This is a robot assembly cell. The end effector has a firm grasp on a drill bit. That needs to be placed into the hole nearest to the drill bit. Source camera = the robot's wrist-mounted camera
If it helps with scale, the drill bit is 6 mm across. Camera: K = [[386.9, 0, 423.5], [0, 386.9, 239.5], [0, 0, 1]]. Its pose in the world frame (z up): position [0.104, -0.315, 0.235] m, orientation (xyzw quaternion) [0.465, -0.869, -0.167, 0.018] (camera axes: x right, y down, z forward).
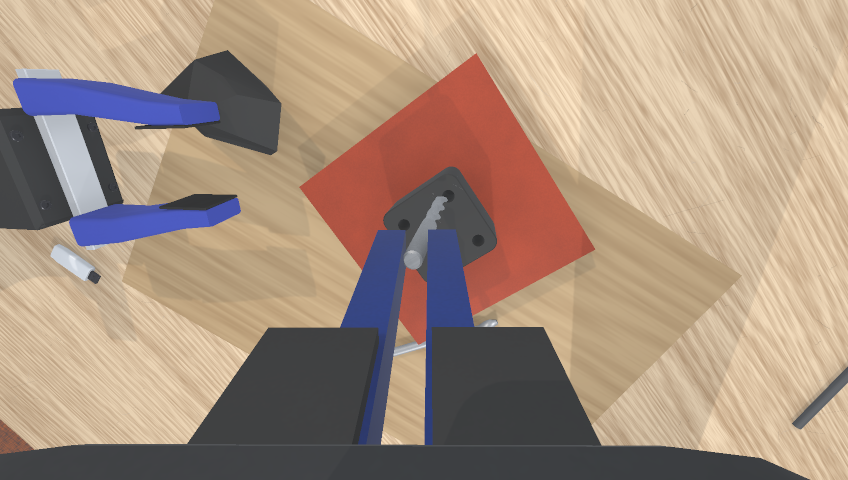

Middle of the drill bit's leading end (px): (441, 199)
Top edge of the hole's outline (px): (448, 189)
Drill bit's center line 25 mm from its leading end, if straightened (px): (436, 211)
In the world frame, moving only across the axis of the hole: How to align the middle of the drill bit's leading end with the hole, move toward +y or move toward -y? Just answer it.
-y
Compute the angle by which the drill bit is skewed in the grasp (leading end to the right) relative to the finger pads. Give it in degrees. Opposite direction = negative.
8
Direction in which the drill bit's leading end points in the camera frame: [0.15, -0.33, 0.93]
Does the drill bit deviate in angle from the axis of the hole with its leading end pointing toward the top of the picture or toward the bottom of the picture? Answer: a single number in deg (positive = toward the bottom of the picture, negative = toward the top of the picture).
-1
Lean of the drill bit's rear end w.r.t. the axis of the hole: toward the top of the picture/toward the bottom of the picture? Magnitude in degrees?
Down, 1°
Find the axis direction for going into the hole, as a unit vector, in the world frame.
[0.00, 0.00, -1.00]
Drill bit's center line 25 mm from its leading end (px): (435, 212)
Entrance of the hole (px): (448, 196)
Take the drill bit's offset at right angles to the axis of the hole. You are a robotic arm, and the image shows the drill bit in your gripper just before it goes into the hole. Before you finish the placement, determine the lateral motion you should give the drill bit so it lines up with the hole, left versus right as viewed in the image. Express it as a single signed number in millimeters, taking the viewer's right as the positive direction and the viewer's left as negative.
+3 mm
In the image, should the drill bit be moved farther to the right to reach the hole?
Yes
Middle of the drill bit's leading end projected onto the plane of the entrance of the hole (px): (442, 196)
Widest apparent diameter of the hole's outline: 13 px
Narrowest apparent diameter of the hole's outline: 12 px
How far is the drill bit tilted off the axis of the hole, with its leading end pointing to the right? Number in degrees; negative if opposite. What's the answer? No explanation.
2
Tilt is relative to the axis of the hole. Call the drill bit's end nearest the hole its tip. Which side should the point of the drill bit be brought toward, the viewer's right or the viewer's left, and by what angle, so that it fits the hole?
The viewer's left, 2°
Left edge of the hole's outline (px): (442, 196)
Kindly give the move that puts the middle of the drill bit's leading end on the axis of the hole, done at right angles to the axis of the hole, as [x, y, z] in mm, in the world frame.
[-1.4, -2.4, 0.0]
